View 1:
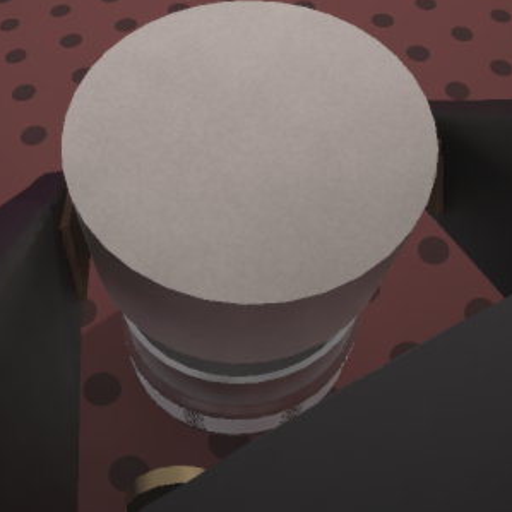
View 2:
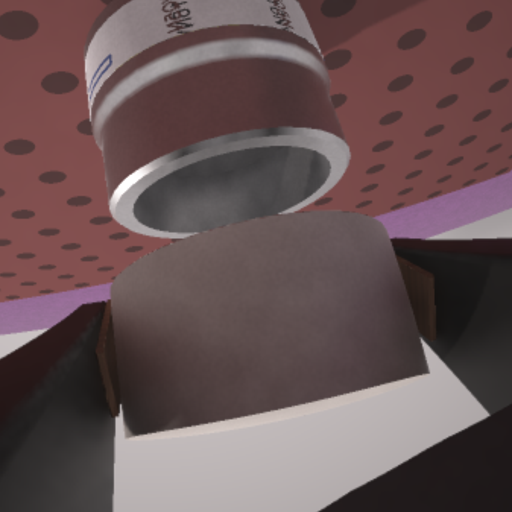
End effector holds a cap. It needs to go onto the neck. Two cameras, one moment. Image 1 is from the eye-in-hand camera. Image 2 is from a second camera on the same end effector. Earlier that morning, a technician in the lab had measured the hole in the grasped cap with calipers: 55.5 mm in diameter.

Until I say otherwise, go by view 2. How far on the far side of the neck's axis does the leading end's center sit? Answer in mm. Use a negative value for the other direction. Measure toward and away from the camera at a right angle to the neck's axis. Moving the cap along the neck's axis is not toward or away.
0

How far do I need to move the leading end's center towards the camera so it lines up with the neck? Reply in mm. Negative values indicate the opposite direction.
0

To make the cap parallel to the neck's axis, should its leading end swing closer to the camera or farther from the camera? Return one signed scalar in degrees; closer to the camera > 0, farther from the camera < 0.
6
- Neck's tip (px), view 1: (242, 265)
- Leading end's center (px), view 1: (243, 218)
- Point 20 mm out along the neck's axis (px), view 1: (242, 213)
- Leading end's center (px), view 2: (251, 275)
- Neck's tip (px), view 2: (233, 196)
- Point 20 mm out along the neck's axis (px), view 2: (254, 284)
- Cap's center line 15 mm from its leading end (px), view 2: (265, 345)
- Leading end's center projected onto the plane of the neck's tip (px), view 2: (233, 196)
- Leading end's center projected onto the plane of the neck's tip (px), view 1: (242, 264)
